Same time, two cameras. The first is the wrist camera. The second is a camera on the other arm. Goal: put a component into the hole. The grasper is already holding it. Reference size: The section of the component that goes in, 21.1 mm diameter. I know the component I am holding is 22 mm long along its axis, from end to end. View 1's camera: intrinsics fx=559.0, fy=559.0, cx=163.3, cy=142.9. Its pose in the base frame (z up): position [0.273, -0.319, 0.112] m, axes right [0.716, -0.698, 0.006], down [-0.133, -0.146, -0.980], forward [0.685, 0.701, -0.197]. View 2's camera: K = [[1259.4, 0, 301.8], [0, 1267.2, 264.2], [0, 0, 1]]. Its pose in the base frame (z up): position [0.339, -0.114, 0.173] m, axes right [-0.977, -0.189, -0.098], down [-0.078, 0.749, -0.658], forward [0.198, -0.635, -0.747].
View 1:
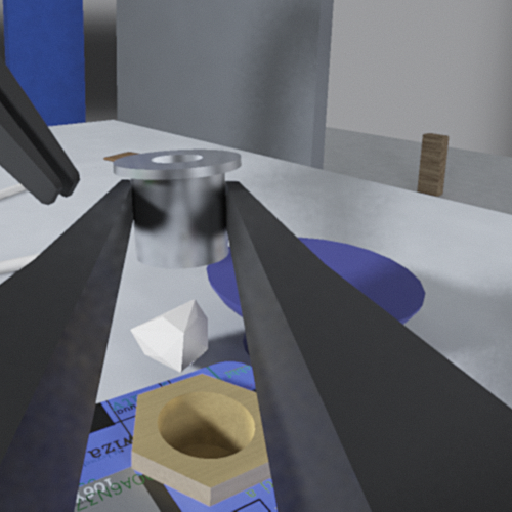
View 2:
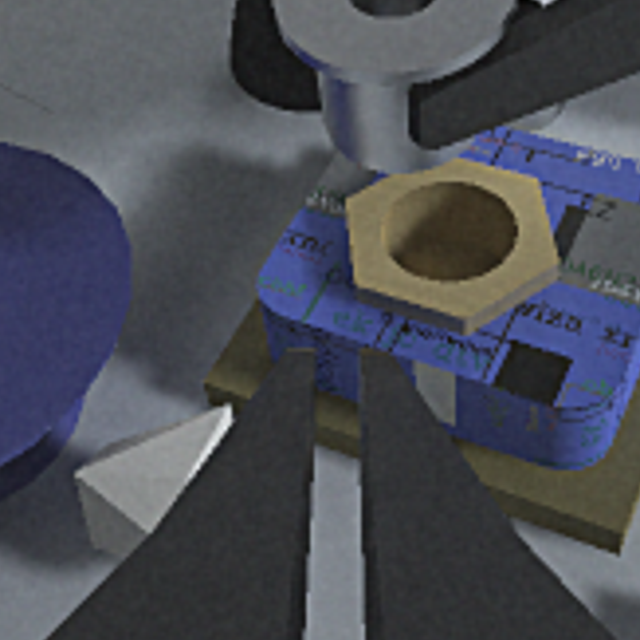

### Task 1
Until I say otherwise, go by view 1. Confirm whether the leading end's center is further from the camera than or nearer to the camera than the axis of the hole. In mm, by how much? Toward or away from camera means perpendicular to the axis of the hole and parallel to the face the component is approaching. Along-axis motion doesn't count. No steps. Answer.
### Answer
further, 11 mm

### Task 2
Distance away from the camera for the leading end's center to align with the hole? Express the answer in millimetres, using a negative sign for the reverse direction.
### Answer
-11

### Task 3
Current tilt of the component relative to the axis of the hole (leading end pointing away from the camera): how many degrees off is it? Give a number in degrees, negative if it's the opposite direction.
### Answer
-4.1

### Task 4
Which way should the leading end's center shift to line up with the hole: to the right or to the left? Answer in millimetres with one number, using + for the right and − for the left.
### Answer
6

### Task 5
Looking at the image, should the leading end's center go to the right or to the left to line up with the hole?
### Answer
right
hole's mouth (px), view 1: [205, 422]
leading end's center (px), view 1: [182, 252]
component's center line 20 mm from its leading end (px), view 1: [177, 166]
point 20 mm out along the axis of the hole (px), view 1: [207, 339]
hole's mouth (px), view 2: [448, 229]
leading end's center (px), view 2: [404, 110]
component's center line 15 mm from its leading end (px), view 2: [397, 26]
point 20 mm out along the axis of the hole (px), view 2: [447, 135]
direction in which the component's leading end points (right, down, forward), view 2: [0.12, 0.58, 0.81]
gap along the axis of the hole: 35 mm
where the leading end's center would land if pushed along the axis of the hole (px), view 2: [413, 284]
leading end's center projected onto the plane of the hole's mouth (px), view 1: [180, 390]
